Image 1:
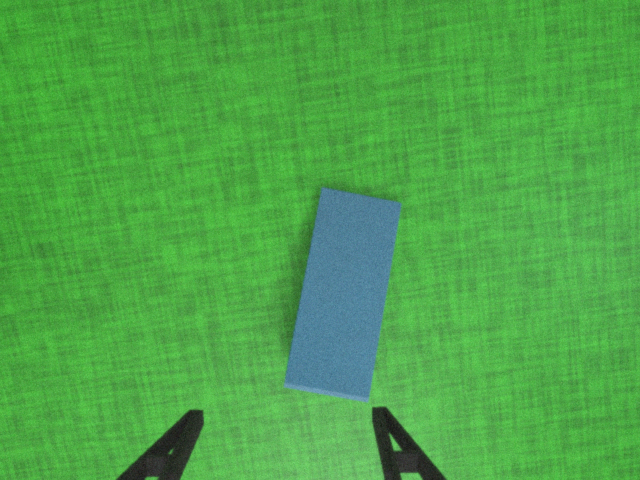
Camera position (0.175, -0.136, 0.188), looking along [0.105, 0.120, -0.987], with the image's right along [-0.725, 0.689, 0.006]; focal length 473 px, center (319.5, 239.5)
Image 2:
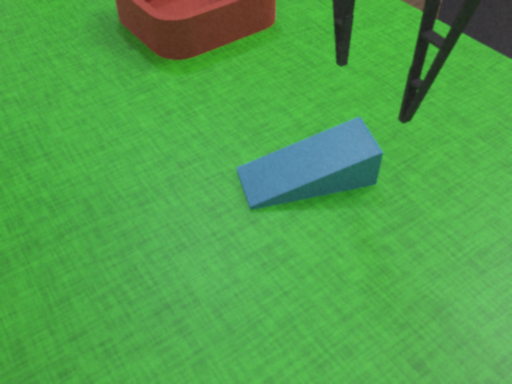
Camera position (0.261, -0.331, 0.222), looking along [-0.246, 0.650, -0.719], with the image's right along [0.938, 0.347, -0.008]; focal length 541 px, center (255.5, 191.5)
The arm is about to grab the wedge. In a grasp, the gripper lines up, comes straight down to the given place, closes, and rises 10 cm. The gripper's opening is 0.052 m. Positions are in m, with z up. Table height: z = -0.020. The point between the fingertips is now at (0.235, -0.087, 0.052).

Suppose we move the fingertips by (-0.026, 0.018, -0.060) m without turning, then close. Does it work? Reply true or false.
false
